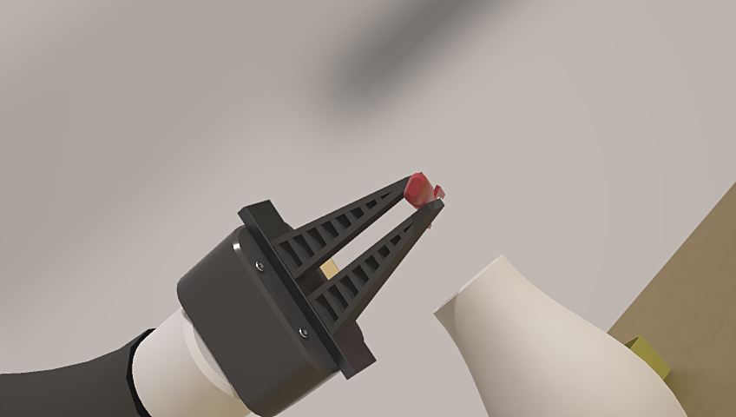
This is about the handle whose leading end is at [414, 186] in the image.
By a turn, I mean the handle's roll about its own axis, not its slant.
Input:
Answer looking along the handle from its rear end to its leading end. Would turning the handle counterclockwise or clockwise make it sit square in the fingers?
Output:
counterclockwise

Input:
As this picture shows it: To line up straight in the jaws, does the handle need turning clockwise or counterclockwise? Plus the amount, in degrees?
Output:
31° clockwise

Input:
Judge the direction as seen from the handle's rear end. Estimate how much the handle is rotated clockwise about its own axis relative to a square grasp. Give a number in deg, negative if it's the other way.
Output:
31

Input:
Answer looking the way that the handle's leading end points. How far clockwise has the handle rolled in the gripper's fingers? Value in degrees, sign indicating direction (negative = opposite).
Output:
31
